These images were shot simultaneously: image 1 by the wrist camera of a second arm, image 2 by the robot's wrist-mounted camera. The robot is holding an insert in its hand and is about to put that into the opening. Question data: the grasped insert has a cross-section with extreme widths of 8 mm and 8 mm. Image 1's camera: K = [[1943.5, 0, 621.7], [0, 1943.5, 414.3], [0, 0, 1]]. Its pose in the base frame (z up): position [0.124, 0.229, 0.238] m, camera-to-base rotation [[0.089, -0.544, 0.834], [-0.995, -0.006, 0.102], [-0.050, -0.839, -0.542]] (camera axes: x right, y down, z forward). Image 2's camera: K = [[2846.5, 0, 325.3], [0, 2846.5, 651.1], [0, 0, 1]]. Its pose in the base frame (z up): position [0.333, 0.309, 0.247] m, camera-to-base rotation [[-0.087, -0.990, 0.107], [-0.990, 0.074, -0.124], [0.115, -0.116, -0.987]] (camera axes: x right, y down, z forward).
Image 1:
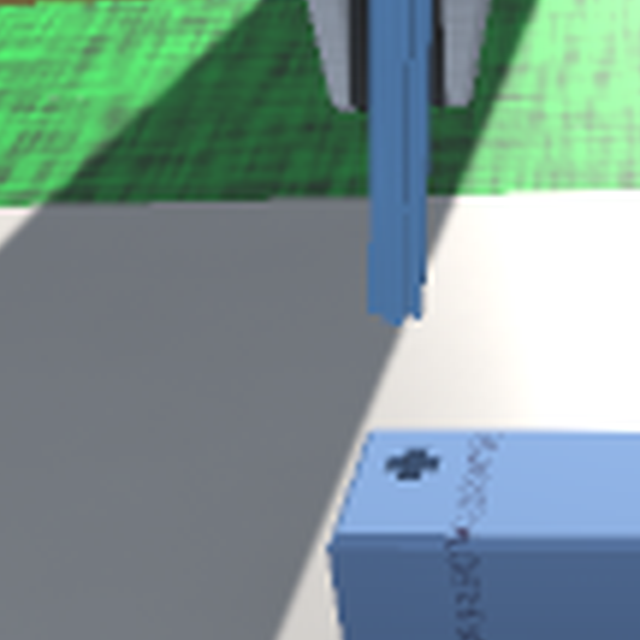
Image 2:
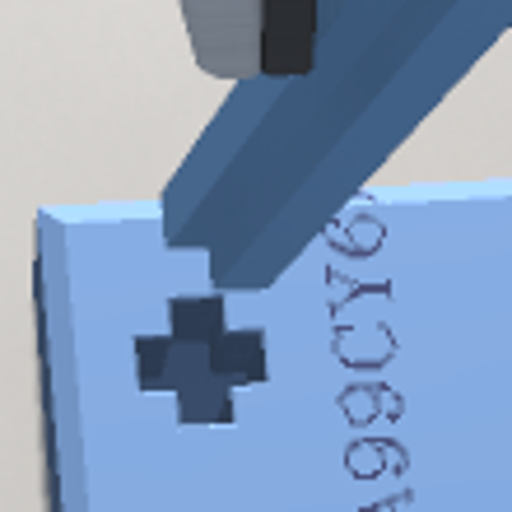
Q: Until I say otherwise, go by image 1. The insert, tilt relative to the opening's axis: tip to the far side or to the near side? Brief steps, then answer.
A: Tip at (396, 310)
30 mm back along its center line: (399, 130)
If it were straight, that would be at (372, 128)
The difference has a component of 3.2 px to the near side
At about 2.88 px/mm, that's 3.2 / 2.88 = 1.1 mm
Its back end leans asin(1.1 / 30) = 2° that way, so its tip points to the far side
Final answer: far side
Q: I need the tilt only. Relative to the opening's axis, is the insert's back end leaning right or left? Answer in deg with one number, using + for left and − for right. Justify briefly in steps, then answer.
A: Tip at (396, 310)
30 mm back along its center line: (399, 130)
If it were straight, that would be at (372, 128)
The difference has a component of 26.4 px right
At about 7.06 px/mm, that's 26.4 / 7.06 = 3.7 mm
Its back end leans asin(3.7 / 30) = 7° that way, so its tip points left
Final answer: -7
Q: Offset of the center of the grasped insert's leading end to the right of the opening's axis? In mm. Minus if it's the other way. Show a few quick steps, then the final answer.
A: Tip at (396, 310), opening at (412, 463)
Gap along the axis ≈ 26.4 mm
Pushed straight in, it lands at (415, 455)
Its miss has a component of 3.7 px right
Scale that way ≈ 6.38 px/mm
Offset = 3.7 / 6.38 = 0.6 mm
Final answer: +0.6
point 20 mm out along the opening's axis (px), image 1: (398, 354)
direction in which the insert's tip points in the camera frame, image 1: [-0.08, 0.83, 0.55]
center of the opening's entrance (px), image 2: (201, 361)
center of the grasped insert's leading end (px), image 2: (233, 219)
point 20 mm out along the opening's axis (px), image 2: (226, 285)
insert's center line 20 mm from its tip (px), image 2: (320, 110)
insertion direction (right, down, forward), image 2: [-0.12, 0.12, 0.99]
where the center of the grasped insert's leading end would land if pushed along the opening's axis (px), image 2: (199, 328)
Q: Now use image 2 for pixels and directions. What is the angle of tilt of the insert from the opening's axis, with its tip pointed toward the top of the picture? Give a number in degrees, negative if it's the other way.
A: 0
